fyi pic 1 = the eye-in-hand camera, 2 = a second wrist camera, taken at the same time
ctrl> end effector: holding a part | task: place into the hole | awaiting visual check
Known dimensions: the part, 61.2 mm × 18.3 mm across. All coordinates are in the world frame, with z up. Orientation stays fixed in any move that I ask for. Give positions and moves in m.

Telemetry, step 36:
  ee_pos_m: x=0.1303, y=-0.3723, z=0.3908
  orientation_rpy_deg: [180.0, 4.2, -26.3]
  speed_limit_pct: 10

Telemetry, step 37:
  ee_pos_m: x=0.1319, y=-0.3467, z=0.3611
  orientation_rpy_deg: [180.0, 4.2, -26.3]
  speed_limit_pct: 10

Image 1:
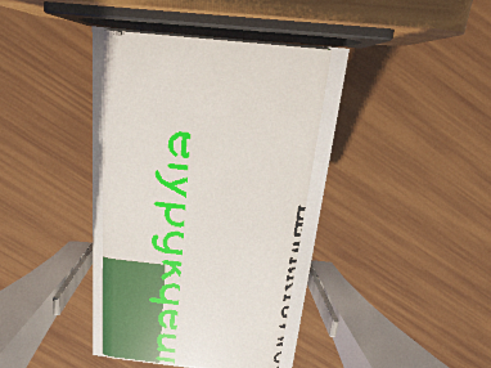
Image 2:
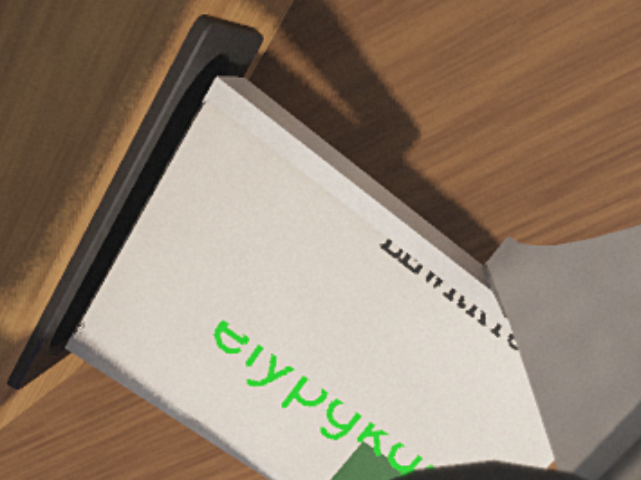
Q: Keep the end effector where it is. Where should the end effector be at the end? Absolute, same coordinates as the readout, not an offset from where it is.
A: x=0.1319, y=-0.3467, z=0.3611

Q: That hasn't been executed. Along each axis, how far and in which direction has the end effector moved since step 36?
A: x=0.0016, y=0.0256, z=-0.0297
